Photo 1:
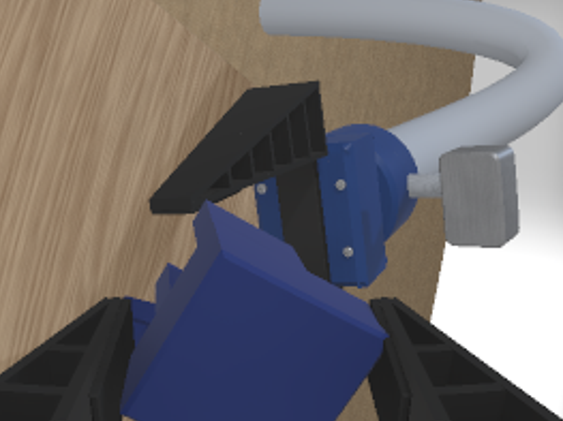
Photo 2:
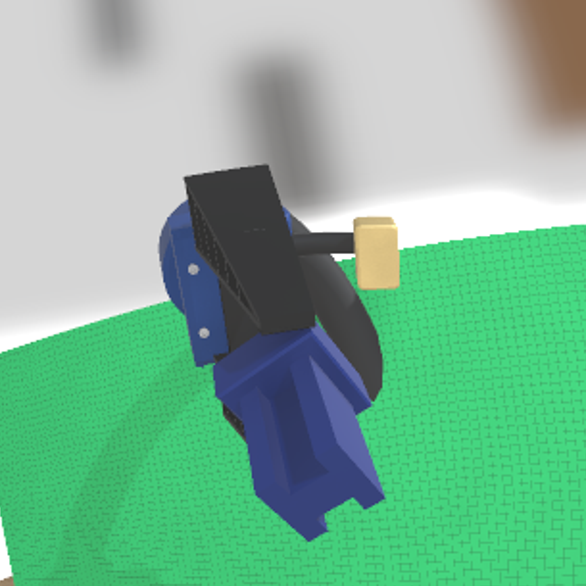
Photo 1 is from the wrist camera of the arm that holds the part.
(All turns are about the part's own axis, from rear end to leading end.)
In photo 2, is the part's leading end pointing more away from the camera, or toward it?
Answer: toward

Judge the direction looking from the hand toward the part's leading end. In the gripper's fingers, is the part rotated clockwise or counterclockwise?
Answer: clockwise
